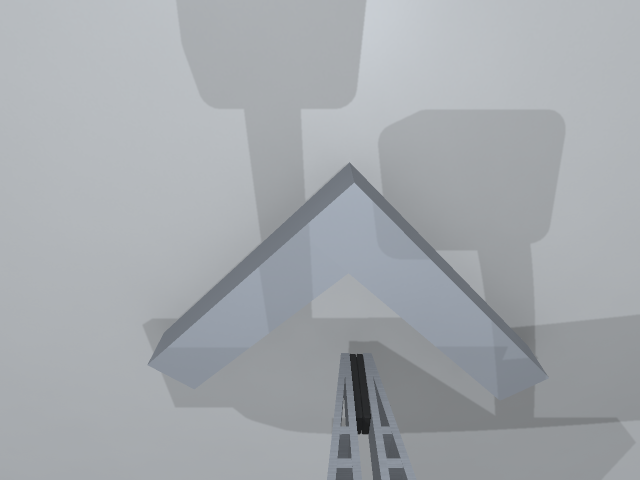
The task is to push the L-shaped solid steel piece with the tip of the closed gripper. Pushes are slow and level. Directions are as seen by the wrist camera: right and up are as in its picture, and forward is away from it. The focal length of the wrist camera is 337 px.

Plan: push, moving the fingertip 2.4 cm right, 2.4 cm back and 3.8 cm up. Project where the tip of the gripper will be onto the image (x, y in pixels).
(443, 264)

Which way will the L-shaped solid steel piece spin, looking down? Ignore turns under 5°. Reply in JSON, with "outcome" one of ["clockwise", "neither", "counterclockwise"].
{"outcome": "counterclockwise"}
